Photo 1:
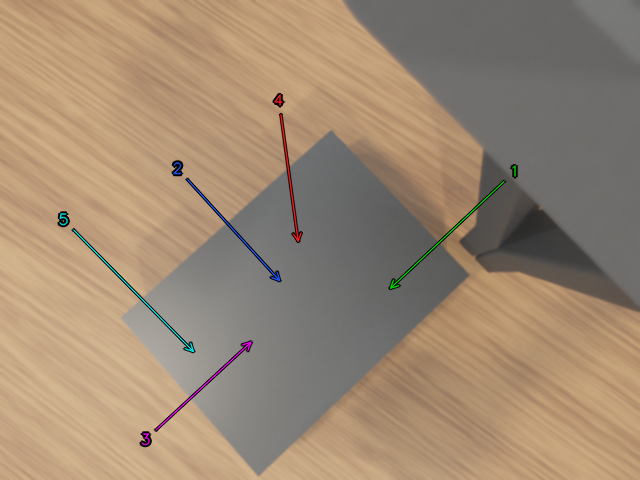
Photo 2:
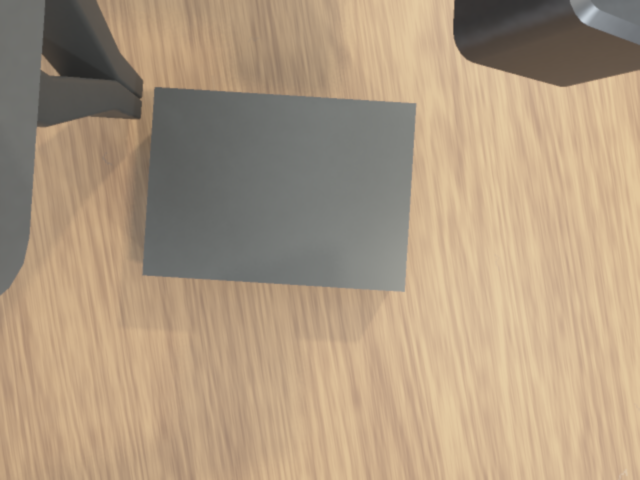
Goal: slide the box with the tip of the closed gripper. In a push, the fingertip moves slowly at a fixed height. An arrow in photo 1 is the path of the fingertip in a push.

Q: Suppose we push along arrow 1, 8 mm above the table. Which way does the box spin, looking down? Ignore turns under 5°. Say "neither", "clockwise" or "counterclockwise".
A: clockwise
